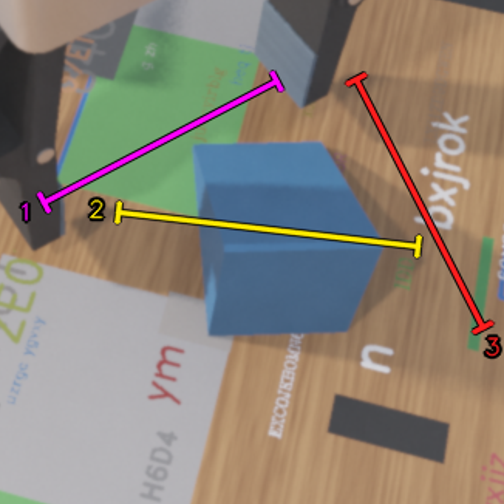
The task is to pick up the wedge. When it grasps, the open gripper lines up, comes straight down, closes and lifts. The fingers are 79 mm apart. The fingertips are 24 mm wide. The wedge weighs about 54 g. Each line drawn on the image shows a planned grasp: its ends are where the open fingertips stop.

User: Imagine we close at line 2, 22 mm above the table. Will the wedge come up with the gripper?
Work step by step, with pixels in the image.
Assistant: Open fingertips: (118, 212) and (418, 246)
Way in: clear.
The fingers overlap it by 24 mm from their tips.
Width at the pads: 40 mm
Once gripped, the pads press on it head-on.
Weight: about 54 g
Center of mass: (277, 236), 3 mm horizontally from the middle of where it's gripped
The pads can hold that.
Answer: Yes
